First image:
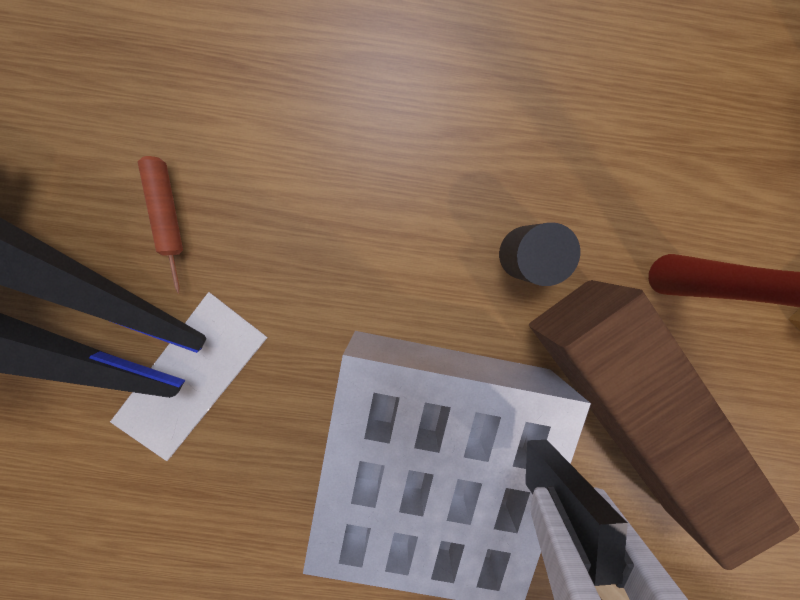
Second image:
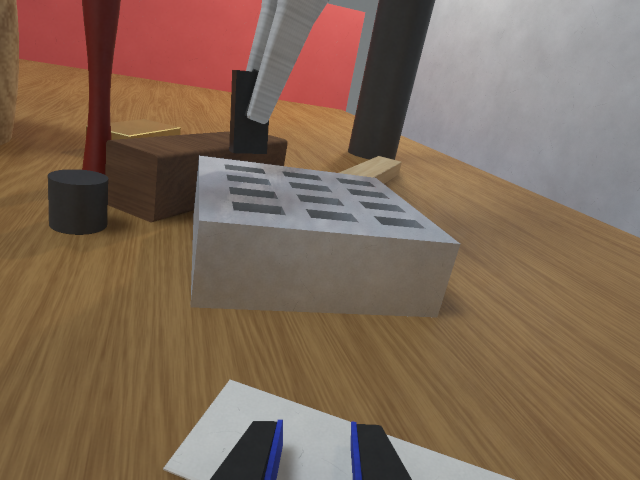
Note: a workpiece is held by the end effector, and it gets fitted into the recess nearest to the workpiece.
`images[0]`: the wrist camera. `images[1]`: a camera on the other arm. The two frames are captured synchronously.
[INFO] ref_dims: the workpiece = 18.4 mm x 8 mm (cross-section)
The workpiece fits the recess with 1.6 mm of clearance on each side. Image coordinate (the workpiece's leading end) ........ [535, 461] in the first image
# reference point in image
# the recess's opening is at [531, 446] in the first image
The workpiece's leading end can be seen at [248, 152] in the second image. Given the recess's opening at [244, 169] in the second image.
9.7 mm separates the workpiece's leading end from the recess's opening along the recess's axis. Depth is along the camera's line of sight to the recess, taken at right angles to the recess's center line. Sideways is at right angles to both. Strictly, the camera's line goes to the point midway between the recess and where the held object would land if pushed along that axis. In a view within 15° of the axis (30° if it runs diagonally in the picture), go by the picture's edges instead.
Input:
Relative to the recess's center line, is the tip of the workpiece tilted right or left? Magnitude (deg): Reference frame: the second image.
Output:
4.5° right
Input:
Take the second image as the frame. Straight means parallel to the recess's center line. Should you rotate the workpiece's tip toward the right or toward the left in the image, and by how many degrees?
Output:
Toward the left, 4.5°
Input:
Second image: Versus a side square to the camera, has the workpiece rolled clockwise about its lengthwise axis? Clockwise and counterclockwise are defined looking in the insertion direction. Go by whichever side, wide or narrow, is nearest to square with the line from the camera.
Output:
no
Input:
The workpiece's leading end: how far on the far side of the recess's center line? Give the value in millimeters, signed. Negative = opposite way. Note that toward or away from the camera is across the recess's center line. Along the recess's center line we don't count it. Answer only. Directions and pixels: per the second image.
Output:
-2.1
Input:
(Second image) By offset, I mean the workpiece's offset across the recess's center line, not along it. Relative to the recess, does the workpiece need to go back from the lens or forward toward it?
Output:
Back from the lens, 2.1 mm.
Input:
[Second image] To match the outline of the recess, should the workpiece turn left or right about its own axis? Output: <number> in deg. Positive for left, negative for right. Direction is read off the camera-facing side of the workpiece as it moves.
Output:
+11.6
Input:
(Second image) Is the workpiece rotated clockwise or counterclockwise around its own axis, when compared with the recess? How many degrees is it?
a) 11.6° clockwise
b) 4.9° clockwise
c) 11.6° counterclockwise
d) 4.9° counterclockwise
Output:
c
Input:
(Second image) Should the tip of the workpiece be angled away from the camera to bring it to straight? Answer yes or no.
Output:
yes
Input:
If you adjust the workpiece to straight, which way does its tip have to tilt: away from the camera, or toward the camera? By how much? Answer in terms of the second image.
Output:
Away from the camera, 3.3 degrees
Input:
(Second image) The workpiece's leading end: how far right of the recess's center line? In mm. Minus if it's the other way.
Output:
+0.5
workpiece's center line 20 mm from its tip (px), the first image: [566, 498]
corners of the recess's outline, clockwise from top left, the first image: [525, 421], [551, 426], [537, 471], [512, 466]
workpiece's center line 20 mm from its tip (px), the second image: [250, 113]
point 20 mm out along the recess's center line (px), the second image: [249, 132]
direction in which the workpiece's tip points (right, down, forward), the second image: [-0.09, 0.95, 0.31]
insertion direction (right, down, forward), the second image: [-0.17, 0.92, 0.35]
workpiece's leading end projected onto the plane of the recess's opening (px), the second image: [245, 170]
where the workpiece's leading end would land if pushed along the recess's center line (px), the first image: [526, 446]
